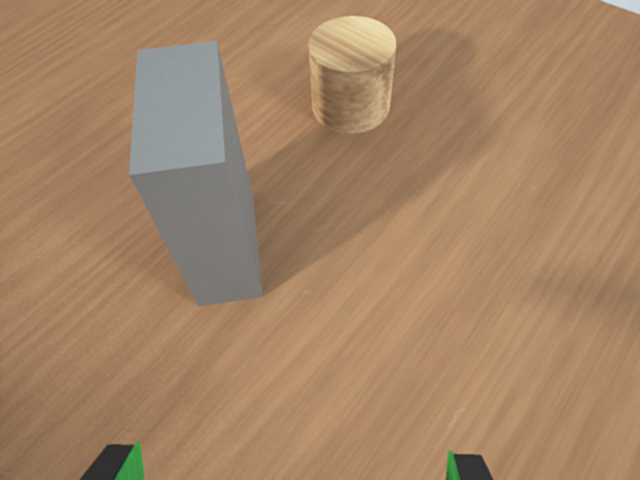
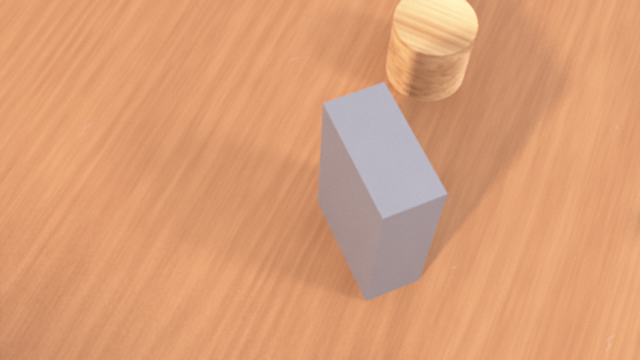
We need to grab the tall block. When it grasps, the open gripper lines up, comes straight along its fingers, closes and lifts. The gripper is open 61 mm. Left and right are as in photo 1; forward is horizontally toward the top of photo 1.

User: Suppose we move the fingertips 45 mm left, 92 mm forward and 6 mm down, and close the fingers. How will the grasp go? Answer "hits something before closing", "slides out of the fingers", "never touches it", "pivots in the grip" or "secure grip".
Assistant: secure grip

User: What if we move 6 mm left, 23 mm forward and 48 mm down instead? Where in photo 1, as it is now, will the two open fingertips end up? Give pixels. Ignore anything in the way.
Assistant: (187, 408) and (389, 413)

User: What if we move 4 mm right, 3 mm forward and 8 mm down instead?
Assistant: (174, 452) and (455, 460)

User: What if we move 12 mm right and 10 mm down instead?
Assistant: (209, 467) and (492, 476)
